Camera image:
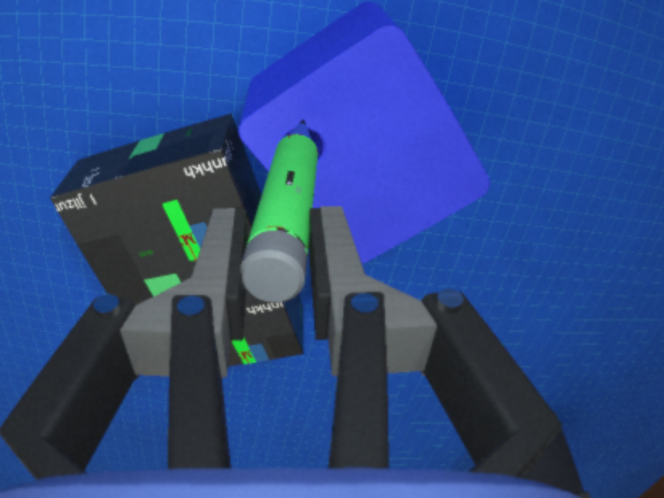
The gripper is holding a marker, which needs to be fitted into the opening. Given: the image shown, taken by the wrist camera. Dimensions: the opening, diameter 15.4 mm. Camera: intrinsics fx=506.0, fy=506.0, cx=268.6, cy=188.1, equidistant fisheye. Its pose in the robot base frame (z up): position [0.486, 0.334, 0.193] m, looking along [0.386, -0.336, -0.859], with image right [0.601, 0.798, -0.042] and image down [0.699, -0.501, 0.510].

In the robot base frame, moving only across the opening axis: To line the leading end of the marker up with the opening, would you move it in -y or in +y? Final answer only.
-y
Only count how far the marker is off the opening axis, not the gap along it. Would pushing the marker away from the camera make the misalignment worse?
No
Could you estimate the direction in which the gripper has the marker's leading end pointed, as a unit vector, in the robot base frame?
[0.10, 0.03, -0.99]
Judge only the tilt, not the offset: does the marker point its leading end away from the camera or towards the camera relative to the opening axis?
Away
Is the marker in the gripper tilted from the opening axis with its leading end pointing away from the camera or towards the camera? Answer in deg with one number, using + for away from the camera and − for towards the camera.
4
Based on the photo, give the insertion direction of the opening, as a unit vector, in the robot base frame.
[0.00, 0.00, -1.00]
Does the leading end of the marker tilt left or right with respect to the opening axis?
Right
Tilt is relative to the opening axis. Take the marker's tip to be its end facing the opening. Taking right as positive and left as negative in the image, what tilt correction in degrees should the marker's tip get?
-5°
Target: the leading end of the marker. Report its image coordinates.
(303, 121)
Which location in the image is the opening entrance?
(302, 149)
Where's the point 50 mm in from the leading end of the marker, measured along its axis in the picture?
(290, 185)
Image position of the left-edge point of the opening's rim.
(281, 149)
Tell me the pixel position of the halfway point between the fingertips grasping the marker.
(278, 230)
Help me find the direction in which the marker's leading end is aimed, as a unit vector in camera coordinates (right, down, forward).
[0.13, -0.45, 0.88]
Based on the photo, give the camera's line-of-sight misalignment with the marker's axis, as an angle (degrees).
20°
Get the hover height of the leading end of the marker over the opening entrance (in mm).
3.2 mm
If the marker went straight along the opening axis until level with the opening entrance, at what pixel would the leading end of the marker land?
(302, 117)
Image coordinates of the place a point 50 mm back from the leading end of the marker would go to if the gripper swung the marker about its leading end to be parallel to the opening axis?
(306, 196)
